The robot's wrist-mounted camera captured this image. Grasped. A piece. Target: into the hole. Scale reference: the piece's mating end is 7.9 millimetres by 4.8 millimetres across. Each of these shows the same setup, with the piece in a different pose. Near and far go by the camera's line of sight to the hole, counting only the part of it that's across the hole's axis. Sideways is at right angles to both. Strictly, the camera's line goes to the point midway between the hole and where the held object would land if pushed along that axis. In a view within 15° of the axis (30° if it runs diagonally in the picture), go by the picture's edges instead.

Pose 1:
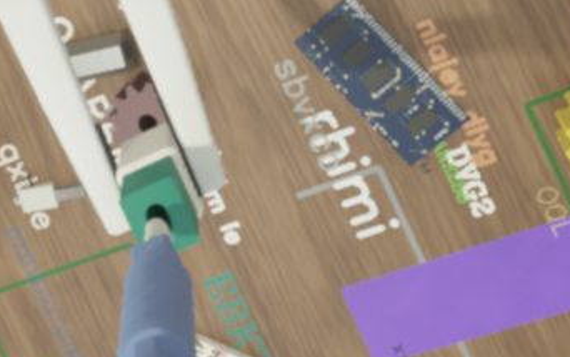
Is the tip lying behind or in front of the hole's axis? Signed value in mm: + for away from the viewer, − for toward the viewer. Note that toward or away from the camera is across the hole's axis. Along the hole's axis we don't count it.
0.1
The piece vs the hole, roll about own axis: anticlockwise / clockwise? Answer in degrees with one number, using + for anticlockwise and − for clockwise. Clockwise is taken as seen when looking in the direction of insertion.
0.0

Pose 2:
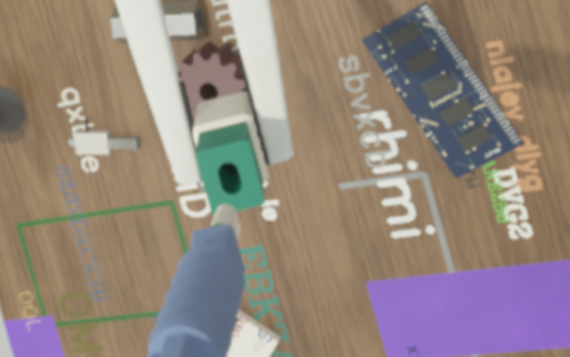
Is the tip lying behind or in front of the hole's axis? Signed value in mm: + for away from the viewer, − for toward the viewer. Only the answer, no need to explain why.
0.1
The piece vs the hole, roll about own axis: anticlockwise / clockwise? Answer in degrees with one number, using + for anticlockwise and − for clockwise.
-0.1

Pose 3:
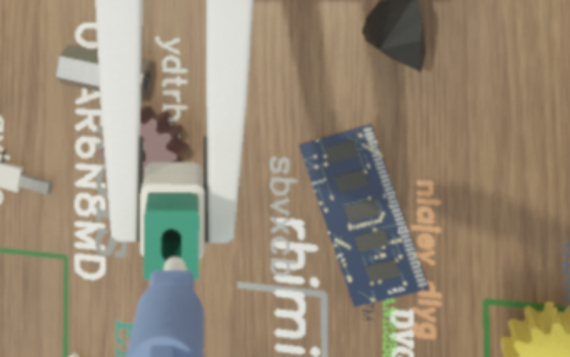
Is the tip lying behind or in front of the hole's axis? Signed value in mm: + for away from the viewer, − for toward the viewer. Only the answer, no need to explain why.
-0.8
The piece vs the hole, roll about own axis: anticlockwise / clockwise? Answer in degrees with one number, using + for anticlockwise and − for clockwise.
1.3

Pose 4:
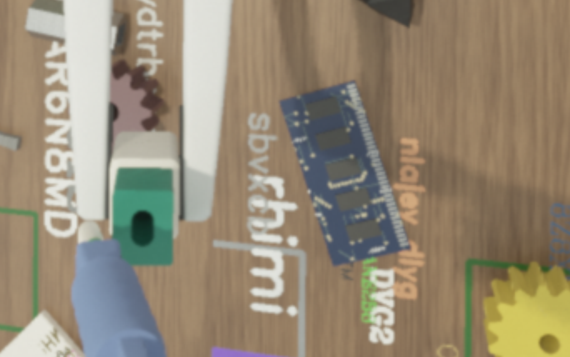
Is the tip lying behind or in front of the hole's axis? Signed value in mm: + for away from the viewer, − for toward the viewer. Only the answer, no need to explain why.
3.4
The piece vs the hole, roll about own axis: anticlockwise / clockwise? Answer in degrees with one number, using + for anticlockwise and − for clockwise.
0.0

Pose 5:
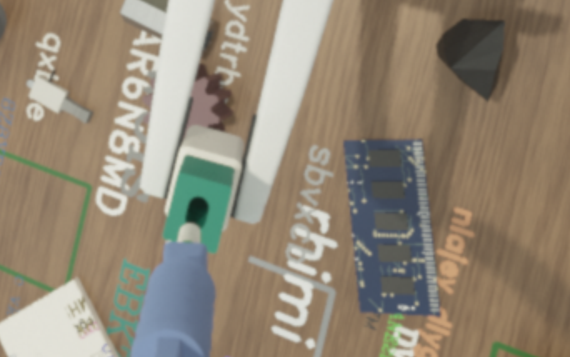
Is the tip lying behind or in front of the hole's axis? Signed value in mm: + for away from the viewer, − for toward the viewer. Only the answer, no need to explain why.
-0.1
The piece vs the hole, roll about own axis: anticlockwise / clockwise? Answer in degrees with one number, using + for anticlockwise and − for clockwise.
12.8

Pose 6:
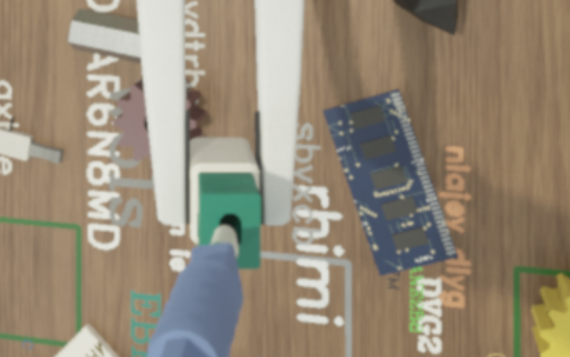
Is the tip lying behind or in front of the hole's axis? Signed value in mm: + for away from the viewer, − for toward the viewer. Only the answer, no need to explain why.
1.1
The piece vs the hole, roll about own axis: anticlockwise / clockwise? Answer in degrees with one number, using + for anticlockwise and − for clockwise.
11.8

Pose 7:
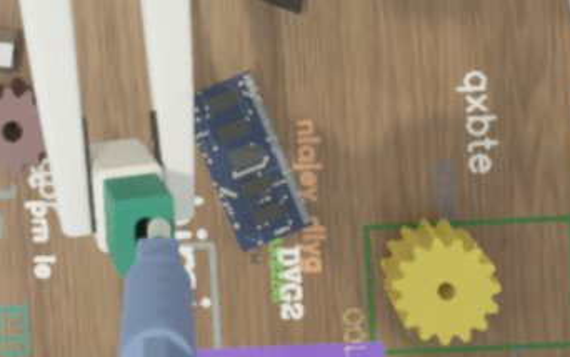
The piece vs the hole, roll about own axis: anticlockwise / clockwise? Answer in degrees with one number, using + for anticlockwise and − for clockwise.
-0.4

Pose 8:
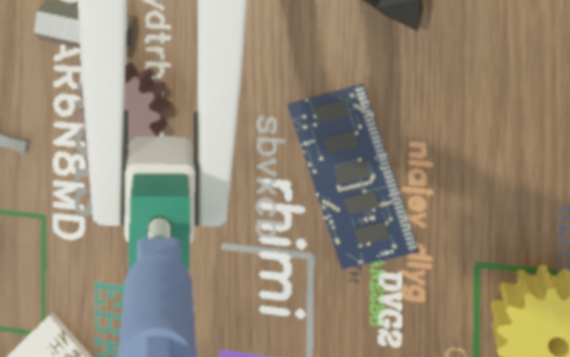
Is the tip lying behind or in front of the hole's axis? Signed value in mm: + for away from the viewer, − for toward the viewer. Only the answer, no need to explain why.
0.0
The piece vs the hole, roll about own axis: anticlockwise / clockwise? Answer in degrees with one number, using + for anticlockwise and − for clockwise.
0.0
